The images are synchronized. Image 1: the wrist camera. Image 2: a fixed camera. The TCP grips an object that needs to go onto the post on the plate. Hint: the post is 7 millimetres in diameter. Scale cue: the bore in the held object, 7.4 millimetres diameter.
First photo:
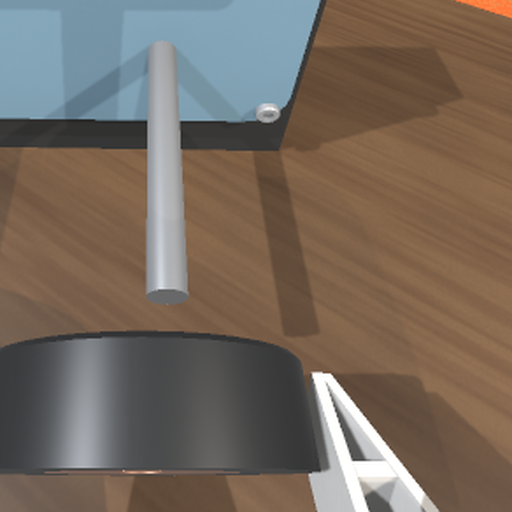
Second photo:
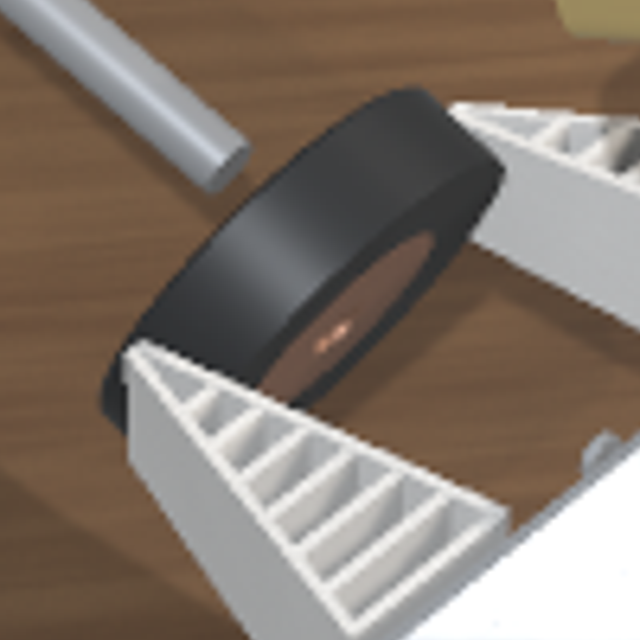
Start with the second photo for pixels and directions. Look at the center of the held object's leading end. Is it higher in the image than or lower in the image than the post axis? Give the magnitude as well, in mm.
Lower, 4.5 mm

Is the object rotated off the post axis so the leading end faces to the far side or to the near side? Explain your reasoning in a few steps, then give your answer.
If it were straight, the object would be seen about 74° from end-on
It's seen about 78° from end-on
Its rear end leans 78 - 74 = 4° to the far side, so its leading end points to the near side
So: Near side

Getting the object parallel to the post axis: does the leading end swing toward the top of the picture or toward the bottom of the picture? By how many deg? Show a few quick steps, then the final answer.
Leading end at (258, 250)
10 mm back along its center line: (323, 313)
If it were straight, that would be at (325, 309)
The difference has a component of 4.0 px toward the bottom of the picture
At about 9.56 px/mm, that's 4.0 / 9.56 = 0.4 mm
Its rear end leans asin(0.4 / 10) = 2° that way, so its leading end points toward the top of the picture
So: Down, 2 degrees

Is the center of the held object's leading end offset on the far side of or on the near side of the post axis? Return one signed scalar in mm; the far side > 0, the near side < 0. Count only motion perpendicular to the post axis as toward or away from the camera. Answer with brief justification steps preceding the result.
The second photo: leading end at (258, 250), post at (229, 168)
The first photo: leading end at (142, 364), post at (167, 297)
Let g be the gap along the axis, d the offset away from the second photo's camera, and s the offset downward in the second photo
s ≈ 4.5 mm
In the second photo it looks 8.2 mm out along the axis: 0.96 g + 0.29 d = 8.2
In the first photo it looks -4.1 mm across the axis (right is positive): 0.58 d - 0.82 s = -4.1
Solving: g = 8.8 mm, d = -0.7 mm
So: -0.7
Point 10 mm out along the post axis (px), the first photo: (168, 370)
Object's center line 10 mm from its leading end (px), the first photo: (142, 450)
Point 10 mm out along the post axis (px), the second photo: (296, 227)
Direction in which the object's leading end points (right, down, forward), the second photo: [-0.65, -0.71, 0.25]
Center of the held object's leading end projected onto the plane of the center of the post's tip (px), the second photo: (199, 198)
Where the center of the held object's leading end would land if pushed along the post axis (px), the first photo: (142, 301)

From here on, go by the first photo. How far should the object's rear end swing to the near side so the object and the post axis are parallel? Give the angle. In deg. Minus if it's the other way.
5

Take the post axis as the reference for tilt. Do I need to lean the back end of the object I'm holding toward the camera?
Yes.

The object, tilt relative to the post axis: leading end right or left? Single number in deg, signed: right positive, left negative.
-1
